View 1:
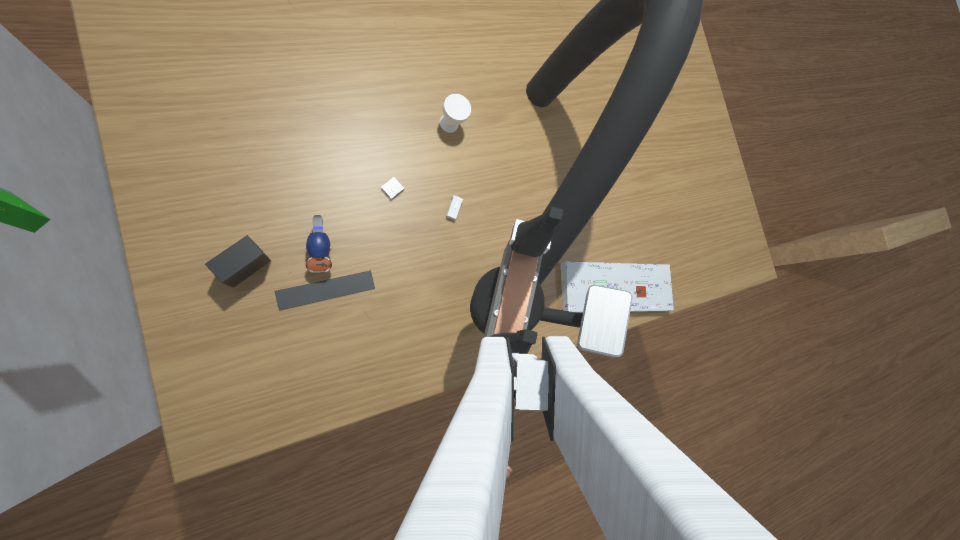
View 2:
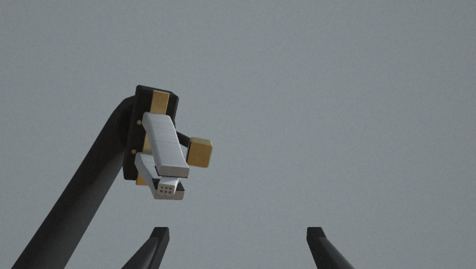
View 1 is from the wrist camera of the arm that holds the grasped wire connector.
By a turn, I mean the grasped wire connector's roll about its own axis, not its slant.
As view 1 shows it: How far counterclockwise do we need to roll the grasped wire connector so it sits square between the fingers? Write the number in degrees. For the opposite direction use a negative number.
+3
